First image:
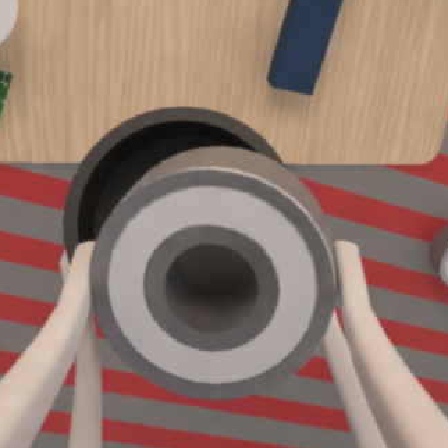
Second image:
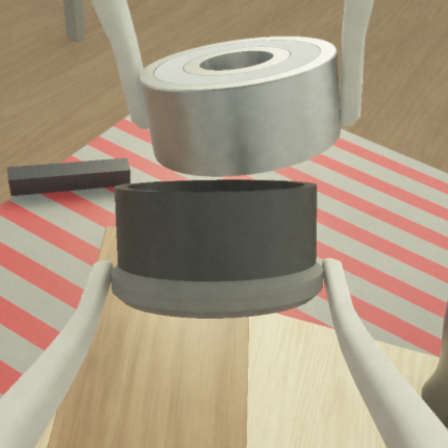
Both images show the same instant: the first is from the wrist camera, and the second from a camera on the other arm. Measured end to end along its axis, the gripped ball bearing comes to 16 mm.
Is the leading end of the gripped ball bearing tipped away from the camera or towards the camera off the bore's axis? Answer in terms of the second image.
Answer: away
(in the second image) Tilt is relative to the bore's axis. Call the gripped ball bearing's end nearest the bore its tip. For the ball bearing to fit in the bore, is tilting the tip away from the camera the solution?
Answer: No
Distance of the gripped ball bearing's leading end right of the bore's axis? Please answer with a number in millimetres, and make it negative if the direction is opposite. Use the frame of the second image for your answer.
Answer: 6.5
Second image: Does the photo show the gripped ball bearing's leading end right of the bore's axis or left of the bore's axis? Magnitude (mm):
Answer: right, 6.5 mm
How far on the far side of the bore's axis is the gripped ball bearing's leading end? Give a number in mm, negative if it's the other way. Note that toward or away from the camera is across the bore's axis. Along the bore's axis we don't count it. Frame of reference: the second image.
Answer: -7.6
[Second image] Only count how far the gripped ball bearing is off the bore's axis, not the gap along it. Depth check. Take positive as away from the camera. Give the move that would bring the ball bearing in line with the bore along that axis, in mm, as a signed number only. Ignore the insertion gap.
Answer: +7.6
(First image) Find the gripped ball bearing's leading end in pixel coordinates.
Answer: (221, 255)
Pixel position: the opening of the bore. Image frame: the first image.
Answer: (181, 223)
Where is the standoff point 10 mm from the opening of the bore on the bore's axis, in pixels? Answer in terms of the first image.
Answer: (176, 218)
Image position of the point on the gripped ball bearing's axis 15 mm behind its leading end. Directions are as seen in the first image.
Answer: (211, 287)
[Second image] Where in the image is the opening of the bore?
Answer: (216, 184)
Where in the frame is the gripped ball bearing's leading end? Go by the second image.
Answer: (246, 138)
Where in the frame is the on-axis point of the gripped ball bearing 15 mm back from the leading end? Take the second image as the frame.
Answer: (236, 63)
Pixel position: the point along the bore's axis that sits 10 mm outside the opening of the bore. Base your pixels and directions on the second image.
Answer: (215, 138)
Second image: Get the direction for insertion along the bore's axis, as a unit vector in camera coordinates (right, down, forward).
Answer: [0.01, 0.99, 0.17]
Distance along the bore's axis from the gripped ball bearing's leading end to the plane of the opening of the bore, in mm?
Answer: 9.9 mm
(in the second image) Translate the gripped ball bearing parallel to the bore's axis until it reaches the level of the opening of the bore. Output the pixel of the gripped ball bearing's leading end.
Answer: (246, 186)
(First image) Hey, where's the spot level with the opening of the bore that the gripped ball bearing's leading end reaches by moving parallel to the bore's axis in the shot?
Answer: (222, 258)
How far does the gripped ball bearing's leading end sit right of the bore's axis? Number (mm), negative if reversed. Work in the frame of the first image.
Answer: 7.6
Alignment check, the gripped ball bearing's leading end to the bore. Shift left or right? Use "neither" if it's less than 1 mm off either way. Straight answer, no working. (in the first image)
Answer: left
